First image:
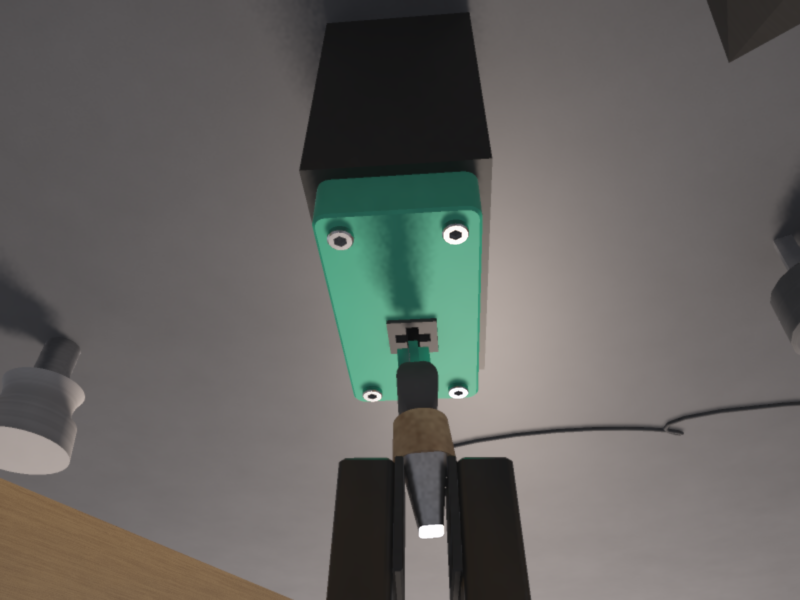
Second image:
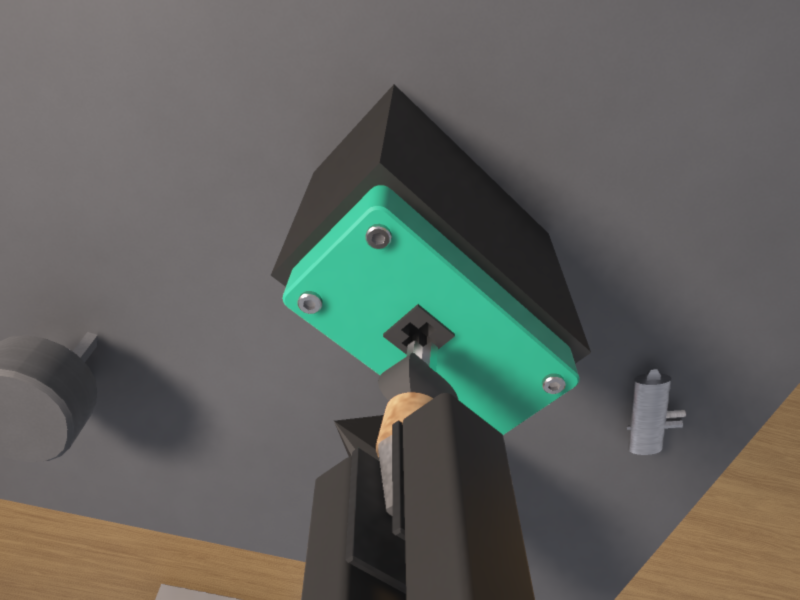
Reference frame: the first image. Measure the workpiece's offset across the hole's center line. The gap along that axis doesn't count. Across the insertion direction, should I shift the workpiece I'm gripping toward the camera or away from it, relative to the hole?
I should shift it away from the camera.

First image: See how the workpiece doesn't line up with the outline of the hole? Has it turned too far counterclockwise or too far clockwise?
clockwise

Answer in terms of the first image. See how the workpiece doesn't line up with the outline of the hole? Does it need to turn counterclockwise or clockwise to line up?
counterclockwise

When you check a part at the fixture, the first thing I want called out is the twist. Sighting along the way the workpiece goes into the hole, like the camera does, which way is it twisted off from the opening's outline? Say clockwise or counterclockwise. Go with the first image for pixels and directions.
clockwise

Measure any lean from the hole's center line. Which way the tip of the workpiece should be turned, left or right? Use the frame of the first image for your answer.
It should be turned to the right.

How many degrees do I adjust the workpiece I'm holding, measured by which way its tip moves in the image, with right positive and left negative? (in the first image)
4°
